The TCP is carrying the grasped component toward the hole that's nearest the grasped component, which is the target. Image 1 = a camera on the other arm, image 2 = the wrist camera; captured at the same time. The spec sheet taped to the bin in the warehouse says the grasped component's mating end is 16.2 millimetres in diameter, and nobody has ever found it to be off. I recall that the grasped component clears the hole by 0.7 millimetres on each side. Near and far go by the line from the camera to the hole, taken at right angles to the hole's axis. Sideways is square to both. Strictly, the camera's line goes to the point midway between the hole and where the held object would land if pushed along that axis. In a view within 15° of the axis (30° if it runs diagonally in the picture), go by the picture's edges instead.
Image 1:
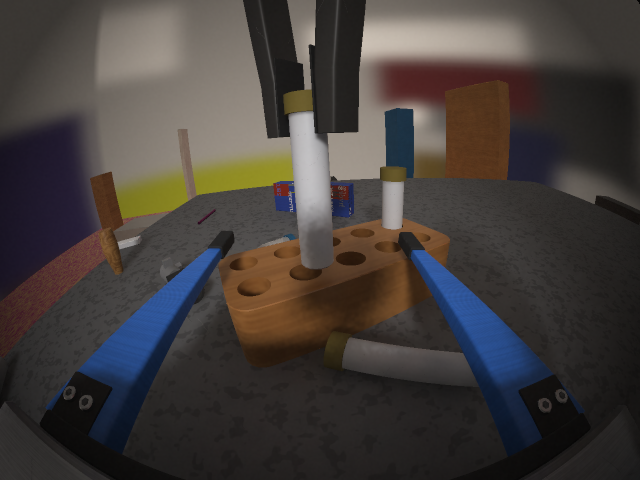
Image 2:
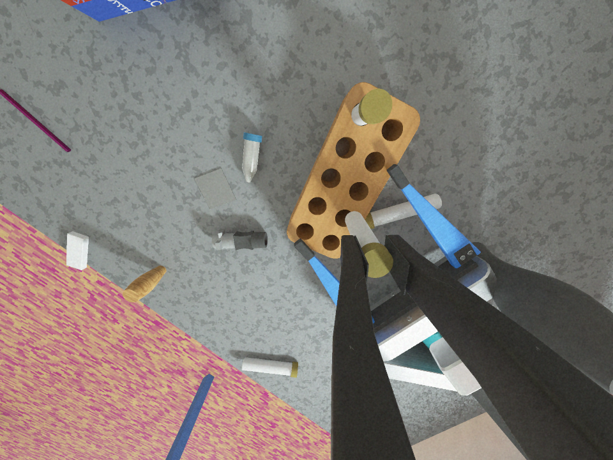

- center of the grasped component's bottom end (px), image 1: (317, 262)
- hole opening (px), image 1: (305, 271)
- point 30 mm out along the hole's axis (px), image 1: (300, 217)
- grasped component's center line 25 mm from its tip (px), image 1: (314, 214)
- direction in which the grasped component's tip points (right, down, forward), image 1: [0.06, 0.92, 0.40]
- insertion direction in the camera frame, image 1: [0.06, 0.92, 0.40]
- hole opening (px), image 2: (344, 218)
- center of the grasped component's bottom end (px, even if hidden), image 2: (353, 219)
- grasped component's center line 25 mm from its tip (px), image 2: (358, 229)
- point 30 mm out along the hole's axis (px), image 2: (349, 230)
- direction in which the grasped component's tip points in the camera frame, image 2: [0.02, -0.36, 0.93]
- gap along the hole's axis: 0.7 cm
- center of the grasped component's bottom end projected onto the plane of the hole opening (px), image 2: (352, 216)
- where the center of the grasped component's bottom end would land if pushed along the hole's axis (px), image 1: (318, 274)
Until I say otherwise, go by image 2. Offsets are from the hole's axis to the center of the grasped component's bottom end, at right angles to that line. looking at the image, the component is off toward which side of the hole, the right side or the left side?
the right side
